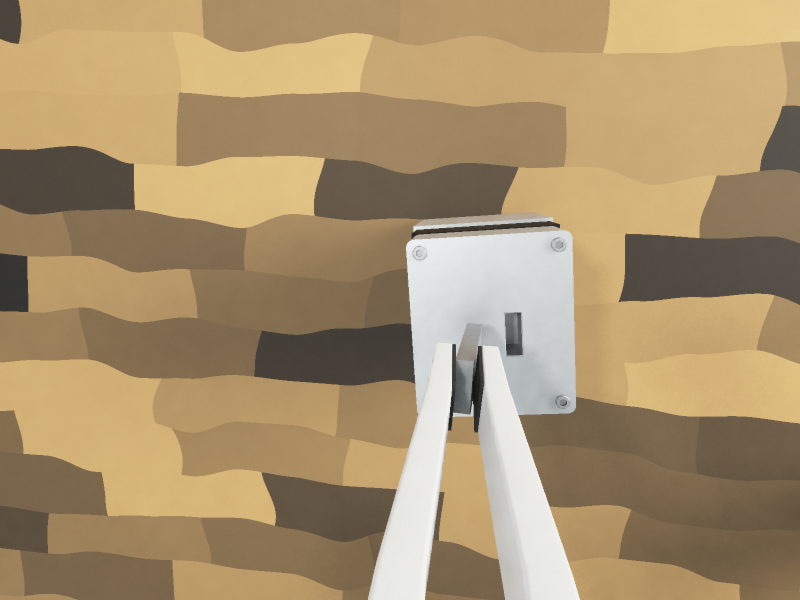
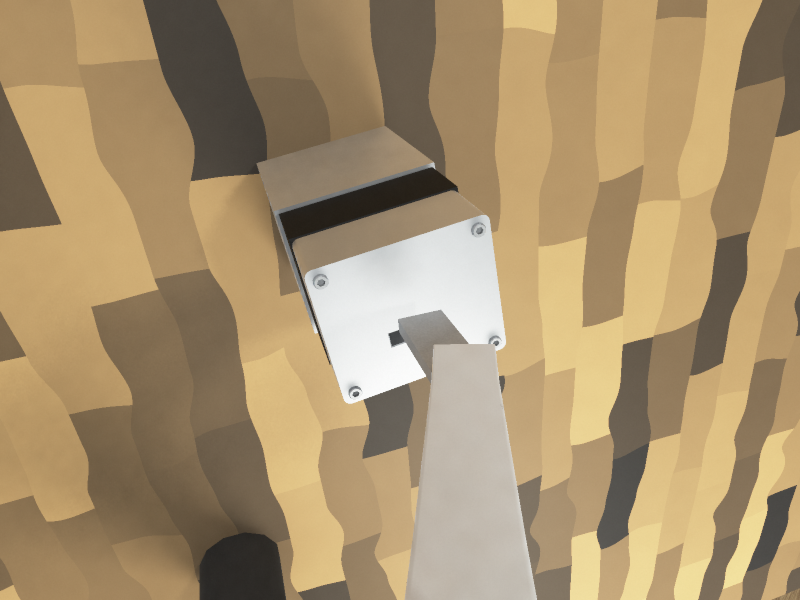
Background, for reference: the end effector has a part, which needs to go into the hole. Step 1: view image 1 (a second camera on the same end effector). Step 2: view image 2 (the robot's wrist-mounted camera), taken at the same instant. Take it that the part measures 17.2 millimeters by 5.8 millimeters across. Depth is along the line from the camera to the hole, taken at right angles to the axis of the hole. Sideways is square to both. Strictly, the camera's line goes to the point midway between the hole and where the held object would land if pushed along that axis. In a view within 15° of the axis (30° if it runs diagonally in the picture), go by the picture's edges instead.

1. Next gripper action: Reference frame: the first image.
Swing the part's back end 4 deg right, pivoting on its tip. Roll it 7 deg counterclockwise, as seen from its back end. Shift the part 17.1 mm right. Then slide it straight in.
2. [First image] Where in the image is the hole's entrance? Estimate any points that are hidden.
[513, 334]
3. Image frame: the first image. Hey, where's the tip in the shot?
[473, 345]
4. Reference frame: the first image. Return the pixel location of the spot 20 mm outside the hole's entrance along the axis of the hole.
[518, 346]
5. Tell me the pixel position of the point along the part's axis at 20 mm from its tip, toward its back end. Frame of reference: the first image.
[469, 359]
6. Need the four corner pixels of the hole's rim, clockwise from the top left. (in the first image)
[504, 313], [521, 312], [522, 355], [506, 356]
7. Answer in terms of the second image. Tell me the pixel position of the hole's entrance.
[410, 333]
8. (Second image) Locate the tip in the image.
[420, 320]
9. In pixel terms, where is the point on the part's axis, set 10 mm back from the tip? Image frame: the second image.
[428, 332]
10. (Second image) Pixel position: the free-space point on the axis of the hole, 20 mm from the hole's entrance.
[426, 358]
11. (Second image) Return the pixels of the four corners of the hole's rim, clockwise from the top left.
[388, 334], [429, 320], [431, 332], [392, 346]
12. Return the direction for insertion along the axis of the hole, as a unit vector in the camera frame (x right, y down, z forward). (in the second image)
[-0.30, -0.45, 0.84]
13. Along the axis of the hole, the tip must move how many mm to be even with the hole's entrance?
18.7 mm
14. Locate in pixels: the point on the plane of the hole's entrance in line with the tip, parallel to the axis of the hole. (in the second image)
[405, 298]
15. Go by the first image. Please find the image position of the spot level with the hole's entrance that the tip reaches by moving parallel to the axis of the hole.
[472, 333]
